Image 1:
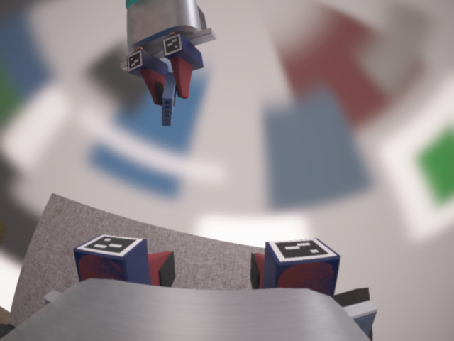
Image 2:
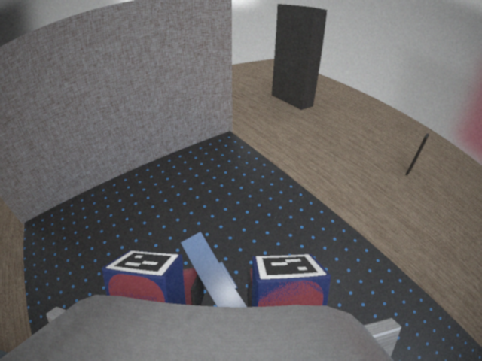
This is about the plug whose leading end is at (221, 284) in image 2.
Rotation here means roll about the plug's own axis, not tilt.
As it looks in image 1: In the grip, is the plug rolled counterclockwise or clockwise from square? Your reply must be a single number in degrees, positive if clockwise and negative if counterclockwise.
32

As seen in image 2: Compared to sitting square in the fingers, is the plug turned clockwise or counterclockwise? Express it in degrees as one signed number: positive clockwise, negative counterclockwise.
-32
